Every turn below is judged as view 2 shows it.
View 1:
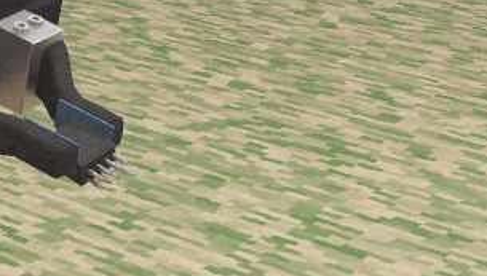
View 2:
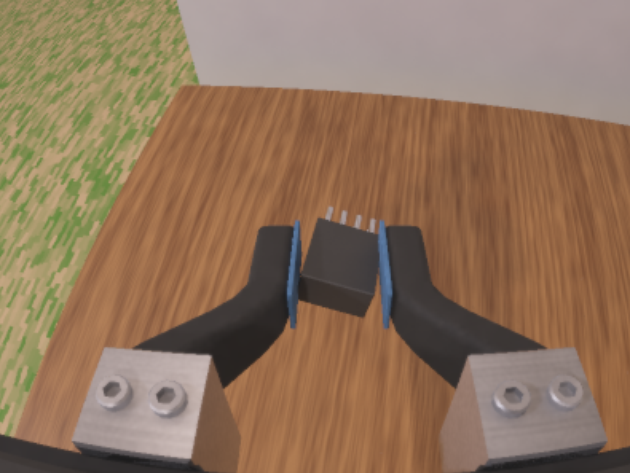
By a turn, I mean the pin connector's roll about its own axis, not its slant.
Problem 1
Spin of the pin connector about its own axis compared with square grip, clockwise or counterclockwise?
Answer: Clockwise
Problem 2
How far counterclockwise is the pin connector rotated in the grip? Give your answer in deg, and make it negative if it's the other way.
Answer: -14
